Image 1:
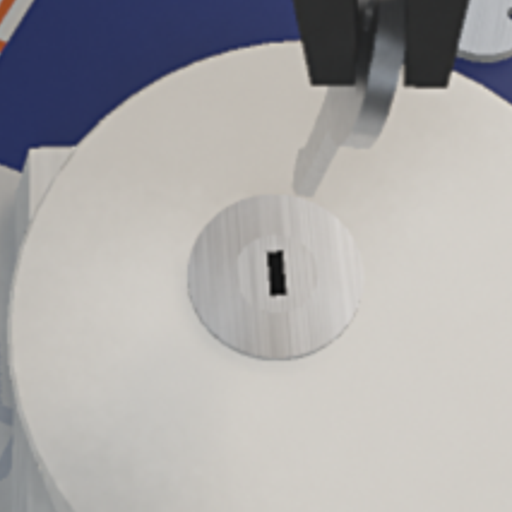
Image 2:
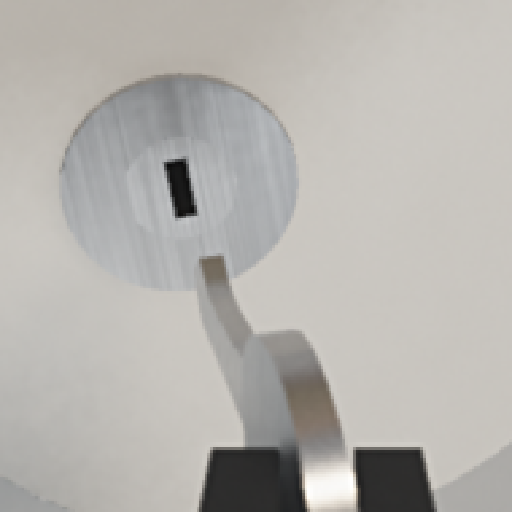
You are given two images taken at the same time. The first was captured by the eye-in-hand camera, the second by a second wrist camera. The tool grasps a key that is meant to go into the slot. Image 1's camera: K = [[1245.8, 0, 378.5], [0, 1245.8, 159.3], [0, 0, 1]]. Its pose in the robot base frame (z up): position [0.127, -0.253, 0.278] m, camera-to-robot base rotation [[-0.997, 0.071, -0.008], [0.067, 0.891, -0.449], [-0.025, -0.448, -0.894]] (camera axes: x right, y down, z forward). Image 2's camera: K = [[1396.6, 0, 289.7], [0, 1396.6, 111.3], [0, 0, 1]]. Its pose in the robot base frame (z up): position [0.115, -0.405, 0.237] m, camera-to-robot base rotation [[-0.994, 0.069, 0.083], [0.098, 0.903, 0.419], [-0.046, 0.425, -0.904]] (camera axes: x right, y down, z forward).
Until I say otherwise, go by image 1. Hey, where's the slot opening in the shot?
[276, 273]
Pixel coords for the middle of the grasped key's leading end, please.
[300, 182]
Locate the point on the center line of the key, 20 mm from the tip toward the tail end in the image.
[335, 112]
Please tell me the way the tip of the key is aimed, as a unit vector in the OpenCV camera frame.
[-0.28, 0.47, 0.84]
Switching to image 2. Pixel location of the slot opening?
[180, 188]
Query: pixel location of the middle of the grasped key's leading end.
[206, 275]
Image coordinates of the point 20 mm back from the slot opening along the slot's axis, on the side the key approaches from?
[190, 273]
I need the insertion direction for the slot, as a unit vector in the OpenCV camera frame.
[-0.12, -0.40, 0.91]
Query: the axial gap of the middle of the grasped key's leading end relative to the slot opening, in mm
26.3
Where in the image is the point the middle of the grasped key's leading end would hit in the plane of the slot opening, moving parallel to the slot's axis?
[191, 162]
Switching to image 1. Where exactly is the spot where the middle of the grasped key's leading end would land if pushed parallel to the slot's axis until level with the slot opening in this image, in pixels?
[286, 255]
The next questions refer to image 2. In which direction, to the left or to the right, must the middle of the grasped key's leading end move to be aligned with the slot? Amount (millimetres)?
1.6 mm left
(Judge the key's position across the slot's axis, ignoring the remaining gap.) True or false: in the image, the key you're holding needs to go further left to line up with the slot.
True
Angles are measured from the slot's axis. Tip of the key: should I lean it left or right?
Right.
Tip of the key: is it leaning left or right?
Left.
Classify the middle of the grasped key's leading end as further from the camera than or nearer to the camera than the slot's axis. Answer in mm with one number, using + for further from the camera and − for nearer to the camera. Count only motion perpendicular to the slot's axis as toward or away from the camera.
-3.2
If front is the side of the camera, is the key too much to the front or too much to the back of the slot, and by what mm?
Too much to the front, 3.2 mm.
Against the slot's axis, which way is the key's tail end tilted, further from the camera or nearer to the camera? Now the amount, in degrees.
1° nearer
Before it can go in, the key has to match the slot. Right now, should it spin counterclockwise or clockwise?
counterclockwise
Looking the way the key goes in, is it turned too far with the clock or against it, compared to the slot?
With it
